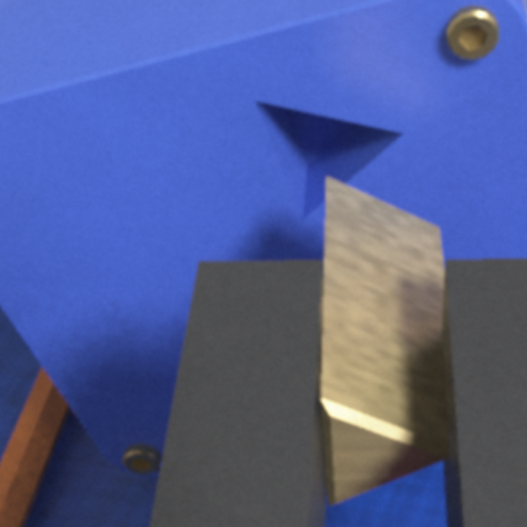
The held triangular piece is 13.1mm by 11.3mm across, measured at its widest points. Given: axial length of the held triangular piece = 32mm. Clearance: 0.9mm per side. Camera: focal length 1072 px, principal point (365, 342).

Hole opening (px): (320, 153)
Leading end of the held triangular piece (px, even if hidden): (365, 225)
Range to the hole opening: 11.8 cm
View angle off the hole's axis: 34 degrees
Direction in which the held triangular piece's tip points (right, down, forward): [-0.01, -0.67, 0.74]
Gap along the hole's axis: 10.0 mm
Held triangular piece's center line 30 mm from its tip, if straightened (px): (364, 448)
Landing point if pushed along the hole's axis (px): (366, 168)
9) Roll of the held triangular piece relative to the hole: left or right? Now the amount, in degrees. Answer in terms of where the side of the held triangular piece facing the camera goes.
Right, 15 degrees
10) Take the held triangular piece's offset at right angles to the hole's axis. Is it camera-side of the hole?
No.
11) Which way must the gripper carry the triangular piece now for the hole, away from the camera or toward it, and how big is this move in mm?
Toward the camera, 1.8 mm.
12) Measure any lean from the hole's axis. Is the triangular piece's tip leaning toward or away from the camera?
It's leaning away from the camera.
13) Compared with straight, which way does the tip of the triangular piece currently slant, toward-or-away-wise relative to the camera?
Away from the camera
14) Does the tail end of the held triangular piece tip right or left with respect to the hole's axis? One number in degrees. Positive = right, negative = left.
1
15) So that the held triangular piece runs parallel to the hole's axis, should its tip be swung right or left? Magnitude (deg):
Right, 1 degree
